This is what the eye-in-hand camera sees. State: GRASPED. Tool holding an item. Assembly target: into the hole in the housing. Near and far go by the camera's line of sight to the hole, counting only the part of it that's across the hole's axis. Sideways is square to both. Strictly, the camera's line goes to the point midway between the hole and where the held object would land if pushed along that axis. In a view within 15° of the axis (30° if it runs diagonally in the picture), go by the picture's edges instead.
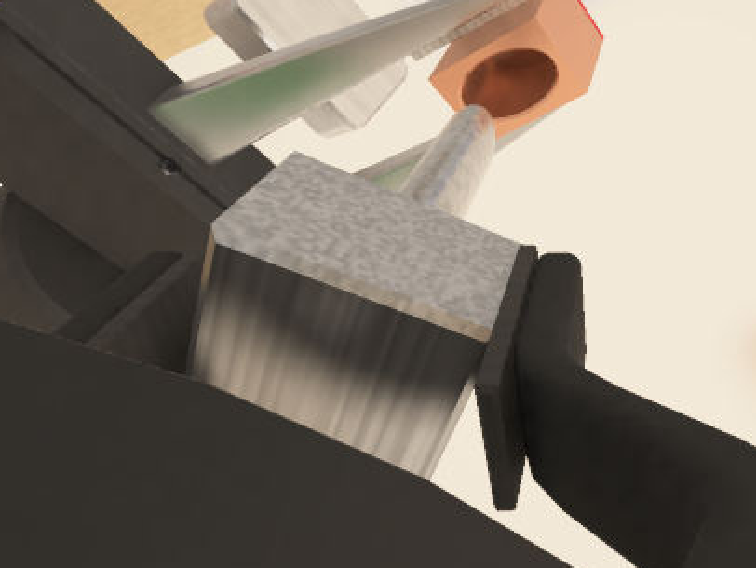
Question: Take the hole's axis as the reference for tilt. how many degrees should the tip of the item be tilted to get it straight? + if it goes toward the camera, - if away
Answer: +13°

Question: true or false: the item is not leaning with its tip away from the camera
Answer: false

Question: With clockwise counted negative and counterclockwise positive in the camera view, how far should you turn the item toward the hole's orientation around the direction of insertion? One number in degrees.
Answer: -34°

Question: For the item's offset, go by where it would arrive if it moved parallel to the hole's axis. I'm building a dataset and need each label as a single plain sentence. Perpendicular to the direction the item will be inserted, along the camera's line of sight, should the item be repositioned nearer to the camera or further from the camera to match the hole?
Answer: It should be repositioned nearer to the camera.

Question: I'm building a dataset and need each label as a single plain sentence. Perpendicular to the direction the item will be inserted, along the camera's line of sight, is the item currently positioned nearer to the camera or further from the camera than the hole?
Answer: It is positioned further from the camera.

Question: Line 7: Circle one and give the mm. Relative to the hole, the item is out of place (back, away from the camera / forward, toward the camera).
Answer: Back, away from the camera, 1.9 mm

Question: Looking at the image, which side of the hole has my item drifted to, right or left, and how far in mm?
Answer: Left, 1.7 mm

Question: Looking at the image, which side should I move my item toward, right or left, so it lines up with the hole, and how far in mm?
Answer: Right, 1.7 mm

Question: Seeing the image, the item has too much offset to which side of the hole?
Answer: The left

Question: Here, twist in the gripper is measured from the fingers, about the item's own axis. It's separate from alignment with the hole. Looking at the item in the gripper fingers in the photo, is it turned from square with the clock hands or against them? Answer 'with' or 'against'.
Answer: with
